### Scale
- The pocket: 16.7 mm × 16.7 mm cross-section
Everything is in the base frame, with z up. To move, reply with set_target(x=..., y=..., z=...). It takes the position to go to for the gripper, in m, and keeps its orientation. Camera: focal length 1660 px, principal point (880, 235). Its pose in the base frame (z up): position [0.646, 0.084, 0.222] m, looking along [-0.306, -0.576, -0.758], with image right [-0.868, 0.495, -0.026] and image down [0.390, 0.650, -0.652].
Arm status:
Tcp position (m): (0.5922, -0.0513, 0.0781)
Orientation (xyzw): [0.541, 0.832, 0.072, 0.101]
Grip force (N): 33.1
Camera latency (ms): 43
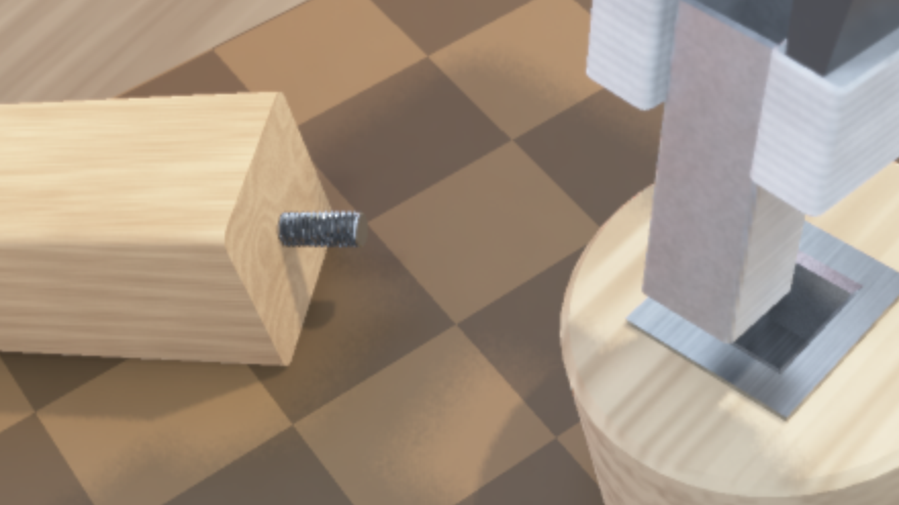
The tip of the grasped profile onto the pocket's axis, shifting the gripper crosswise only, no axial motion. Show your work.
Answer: Now at (0.5922, -0.0513, 0.0781)
Move by (-0.0094, -0.0047, 0.0000)
x: 0.5922 - 0.0094 = 0.5828
y: -0.0513 - 0.0047 = -0.0560
z: 0.0781 + 0.0000 = 0.0781
=> set_target(x=0.5828, y=-0.0560, z=0.0781)

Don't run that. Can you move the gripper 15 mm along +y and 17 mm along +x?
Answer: set_target(x=0.6092, y=-0.0363, z=0.0781)
